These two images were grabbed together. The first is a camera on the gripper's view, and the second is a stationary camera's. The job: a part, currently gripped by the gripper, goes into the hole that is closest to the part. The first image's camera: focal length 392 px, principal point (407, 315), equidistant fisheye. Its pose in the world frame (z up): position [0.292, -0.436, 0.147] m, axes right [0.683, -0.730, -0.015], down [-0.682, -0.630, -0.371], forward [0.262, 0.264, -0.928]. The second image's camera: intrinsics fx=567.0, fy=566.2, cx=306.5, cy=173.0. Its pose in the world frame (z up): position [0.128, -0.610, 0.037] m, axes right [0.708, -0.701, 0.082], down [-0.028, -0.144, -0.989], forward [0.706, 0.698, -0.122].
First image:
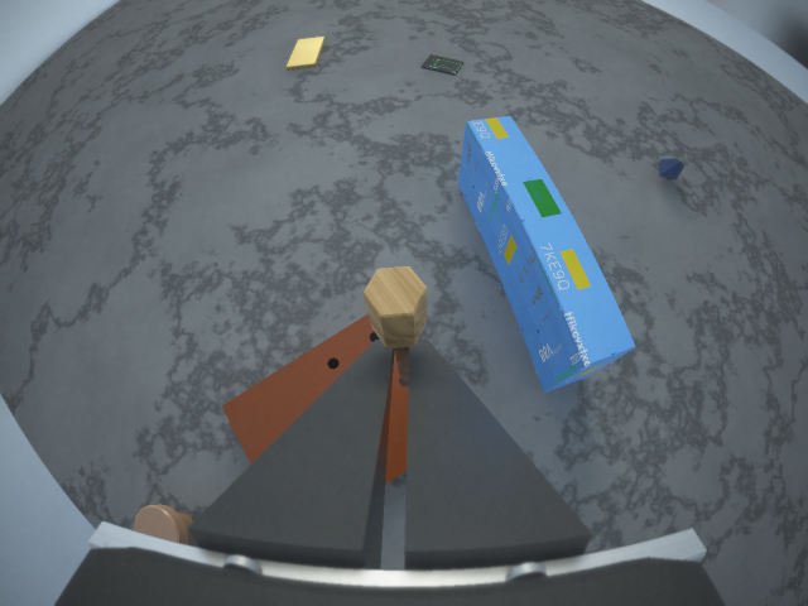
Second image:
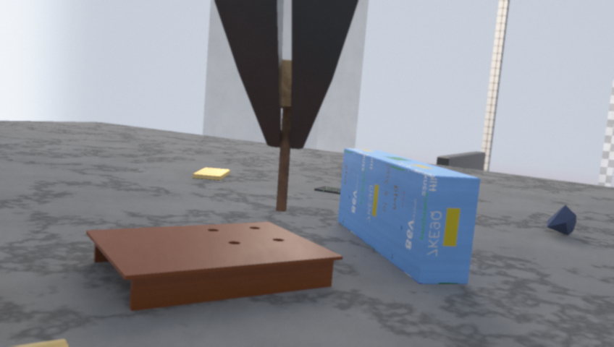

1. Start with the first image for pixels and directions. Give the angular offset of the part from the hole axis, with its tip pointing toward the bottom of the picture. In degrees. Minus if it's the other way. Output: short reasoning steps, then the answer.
Tip at (405, 375)
50 mm back along its center line: (399, 327)
If it were straight, that would be at (402, 338)
The difference has a component of 10.8 px toward the top of the picture
At about 3.06 px/mm, that's 10.8 / 3.06 = 3.5 mm
Its upper end leans asin(3.5 / 50) = 4° that way, so its tip points toward the bottom of the picture
Final answer: 4
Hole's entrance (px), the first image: (405, 381)
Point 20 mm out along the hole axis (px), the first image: (404, 371)
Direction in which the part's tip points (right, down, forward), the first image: [0.03, 0.44, 0.90]
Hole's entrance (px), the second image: (278, 239)
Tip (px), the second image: (281, 210)
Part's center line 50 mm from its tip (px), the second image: (287, 110)
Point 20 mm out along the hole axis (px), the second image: (281, 200)
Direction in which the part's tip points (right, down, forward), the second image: [-0.07, 1.00, 0.05]
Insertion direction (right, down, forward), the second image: [-0.08, 0.99, 0.12]
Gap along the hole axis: 14.9 mm
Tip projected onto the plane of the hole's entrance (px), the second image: (278, 240)
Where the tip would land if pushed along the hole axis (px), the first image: (406, 382)
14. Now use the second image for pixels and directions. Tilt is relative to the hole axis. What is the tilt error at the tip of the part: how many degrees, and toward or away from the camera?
4° toward the camera
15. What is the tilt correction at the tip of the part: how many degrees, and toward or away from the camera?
4° away from the camera
